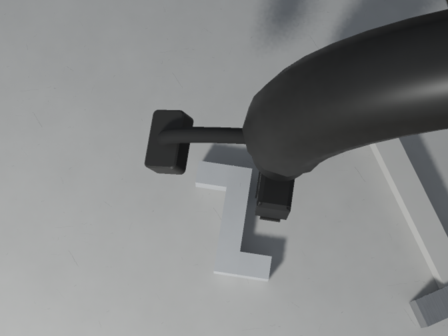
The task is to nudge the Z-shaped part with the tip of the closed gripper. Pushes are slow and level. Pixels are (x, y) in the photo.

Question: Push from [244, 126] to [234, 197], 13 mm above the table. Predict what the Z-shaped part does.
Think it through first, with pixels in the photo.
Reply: In the photo, it goes mostly down.
The center of mass is at [232, 220].
The push's line passes through the center of mass.
Pushing down, through the center of mass, slides it with almost no turn.
Answer: It slides along with almost no turn.
